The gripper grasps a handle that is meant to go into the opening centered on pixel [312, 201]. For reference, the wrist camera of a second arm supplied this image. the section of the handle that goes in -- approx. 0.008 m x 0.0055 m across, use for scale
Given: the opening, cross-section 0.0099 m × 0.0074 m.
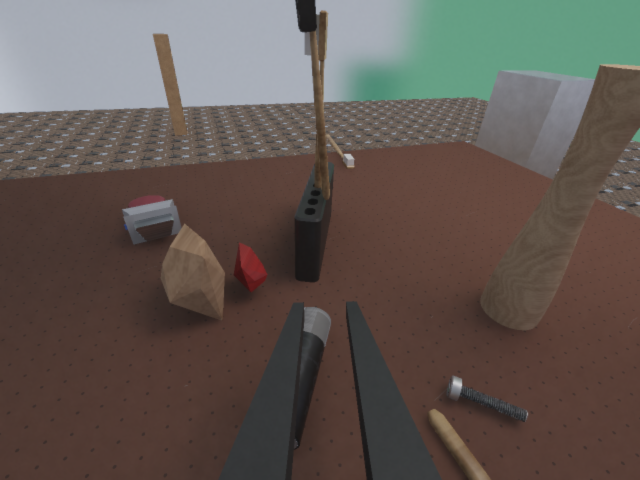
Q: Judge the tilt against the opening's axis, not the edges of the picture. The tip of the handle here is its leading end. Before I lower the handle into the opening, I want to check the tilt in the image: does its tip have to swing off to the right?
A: No
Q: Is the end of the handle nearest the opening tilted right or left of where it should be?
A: right
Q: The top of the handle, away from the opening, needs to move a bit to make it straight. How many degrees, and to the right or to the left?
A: 7° to the right
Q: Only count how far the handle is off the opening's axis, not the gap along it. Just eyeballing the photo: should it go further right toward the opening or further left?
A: It should go further left.
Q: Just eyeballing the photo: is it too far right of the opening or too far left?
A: It's too far right.
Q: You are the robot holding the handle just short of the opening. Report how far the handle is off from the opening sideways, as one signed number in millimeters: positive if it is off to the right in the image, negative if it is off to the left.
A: +10 mm
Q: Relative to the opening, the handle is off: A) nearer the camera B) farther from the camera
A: B
